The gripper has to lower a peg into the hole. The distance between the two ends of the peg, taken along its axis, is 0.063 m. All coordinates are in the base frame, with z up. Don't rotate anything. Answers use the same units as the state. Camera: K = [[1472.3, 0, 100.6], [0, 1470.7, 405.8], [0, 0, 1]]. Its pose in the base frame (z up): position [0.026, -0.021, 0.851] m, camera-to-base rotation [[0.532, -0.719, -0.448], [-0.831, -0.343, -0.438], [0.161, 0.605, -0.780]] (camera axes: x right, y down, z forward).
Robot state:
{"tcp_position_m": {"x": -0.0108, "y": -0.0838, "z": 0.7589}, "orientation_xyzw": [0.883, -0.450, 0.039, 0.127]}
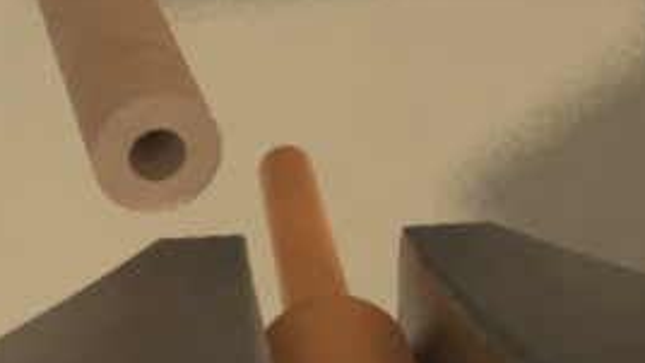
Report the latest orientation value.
[0.883, -0.450, 0.039, 0.127]
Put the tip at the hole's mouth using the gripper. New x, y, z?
{"x": -0.0163, "y": -0.0720, "z": 0.7566}
